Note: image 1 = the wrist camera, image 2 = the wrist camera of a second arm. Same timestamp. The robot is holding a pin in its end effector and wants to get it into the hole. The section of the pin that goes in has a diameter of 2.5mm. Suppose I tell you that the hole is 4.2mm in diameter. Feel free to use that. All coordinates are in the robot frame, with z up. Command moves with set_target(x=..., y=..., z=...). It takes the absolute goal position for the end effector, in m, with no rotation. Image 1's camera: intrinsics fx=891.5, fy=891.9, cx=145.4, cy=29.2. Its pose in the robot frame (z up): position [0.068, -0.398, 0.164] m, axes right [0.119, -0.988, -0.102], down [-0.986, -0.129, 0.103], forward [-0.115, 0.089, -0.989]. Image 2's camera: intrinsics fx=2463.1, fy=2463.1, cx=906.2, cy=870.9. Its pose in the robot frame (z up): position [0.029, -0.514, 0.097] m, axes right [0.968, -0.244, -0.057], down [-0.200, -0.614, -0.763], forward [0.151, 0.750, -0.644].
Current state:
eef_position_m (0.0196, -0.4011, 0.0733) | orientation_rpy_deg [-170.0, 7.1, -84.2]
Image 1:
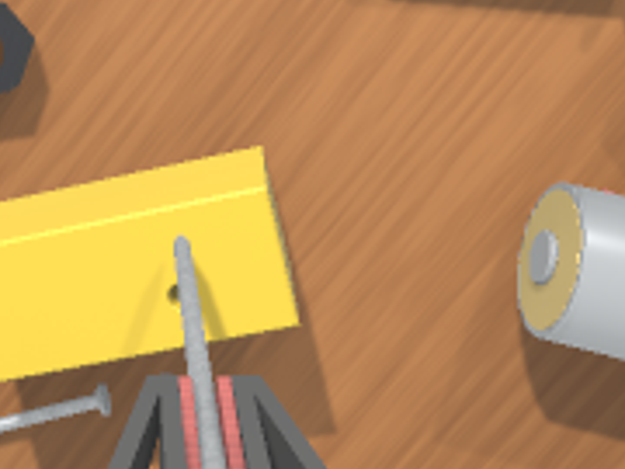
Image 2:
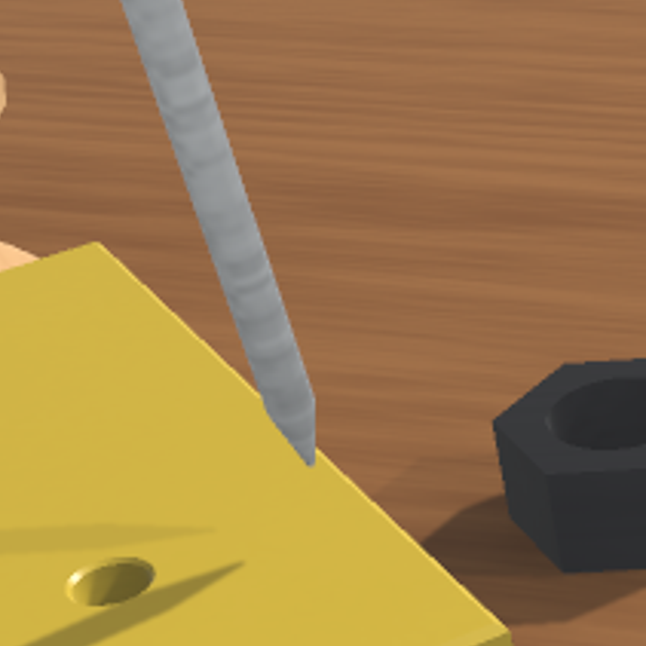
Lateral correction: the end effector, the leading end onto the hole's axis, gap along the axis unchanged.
set_target(x=0.0081, y=-0.4024, z=0.0733)
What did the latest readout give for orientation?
[-170.0, 7.1, -84.2]
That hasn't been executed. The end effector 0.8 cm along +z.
set_target(x=0.0196, y=-0.4011, z=0.0813)
